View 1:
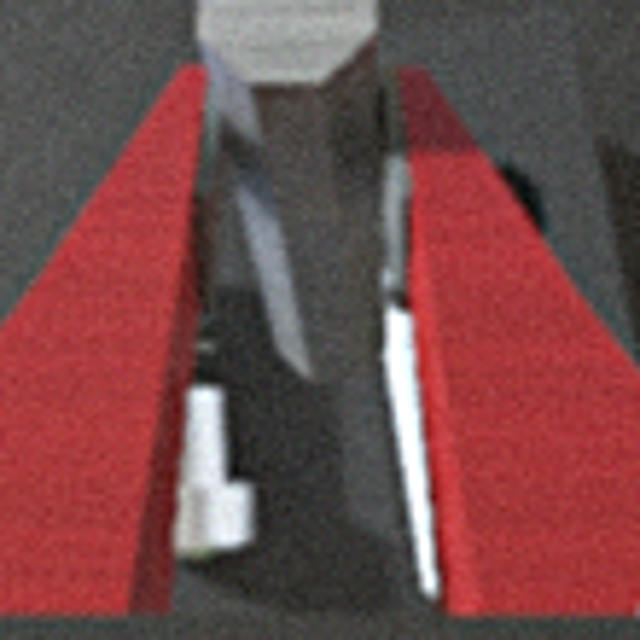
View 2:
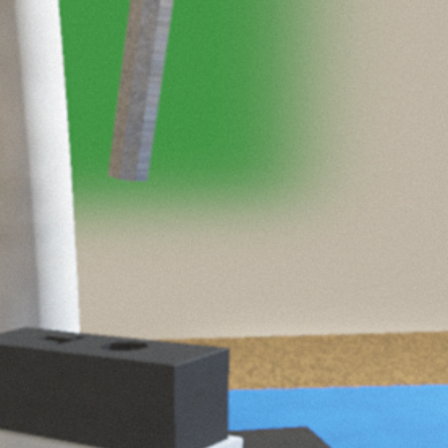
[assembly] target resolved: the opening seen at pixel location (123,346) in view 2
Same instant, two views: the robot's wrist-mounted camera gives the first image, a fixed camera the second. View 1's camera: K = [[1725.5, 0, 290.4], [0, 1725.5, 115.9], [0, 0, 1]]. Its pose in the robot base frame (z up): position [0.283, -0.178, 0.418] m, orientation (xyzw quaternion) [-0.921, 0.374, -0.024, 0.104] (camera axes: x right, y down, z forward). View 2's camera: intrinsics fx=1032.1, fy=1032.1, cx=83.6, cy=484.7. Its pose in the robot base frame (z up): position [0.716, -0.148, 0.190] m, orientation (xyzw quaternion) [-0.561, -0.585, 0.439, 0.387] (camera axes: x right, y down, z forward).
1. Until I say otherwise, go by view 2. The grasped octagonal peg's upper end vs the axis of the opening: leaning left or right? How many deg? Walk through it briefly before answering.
Leading end at x=127, y=177
50 mm back along its center line: x=146, y=38
If it were straight, that would be at x=124, y=37
The difference has a component of 22.1 px right
At about 2.7 px/mm, that's 22.1 / 2.7 = 8.2 mm
Its upper end leans asin(8.2 / 50) = 9° that way, so its leading end points left
Answer: right, 9°
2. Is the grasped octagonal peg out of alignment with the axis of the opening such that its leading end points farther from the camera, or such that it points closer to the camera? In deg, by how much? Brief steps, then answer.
If it were straight, the grasped octagonal peg would be seen about 88° from end-on
It's seen about 81° from end-on
Its upper end leans 88 - 81 = 7° closer to the camera, so its leading end points farther from the camera
Answer: farther, 7°
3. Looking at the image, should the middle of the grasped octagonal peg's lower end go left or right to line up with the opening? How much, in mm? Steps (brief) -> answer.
Leading end at x=127, y=177, opening at x=123, y=346
Gap along the axis ≈ 59.2 mm
Pushed straight in, it lands at x=131, y=328
Its miss has a component of 8.0 px right
Scale that way ≈ 2.57 px/mm
Offset = 8.0 / 2.57 = 3.1 mm
Answer: left, 3.1 mm
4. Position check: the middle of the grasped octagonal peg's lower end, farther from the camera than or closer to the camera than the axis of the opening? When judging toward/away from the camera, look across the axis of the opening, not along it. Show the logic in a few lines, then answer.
Leading end at x=127, y=177, opening at x=123, y=346
Gap along the axis ≈ 59.2 mm
Pushed straight in, it lands at x=131, y=328
Its miss has a component of 17.4 px farther from the camera
Scale that way ≈ 0.46 px/mm
Offset = 17.4 / 0.46 = 37.8 mm
Answer: farther
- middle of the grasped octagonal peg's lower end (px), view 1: x=334, y=328
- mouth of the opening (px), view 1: x=499, y=214
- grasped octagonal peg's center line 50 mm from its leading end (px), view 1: x=315, y=199
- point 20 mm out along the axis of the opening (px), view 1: x=509, y=196
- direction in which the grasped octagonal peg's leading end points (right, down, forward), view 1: [0.07, 0.40, 0.91]
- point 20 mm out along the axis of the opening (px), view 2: x=122, y=292
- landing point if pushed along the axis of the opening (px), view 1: x=337, y=359
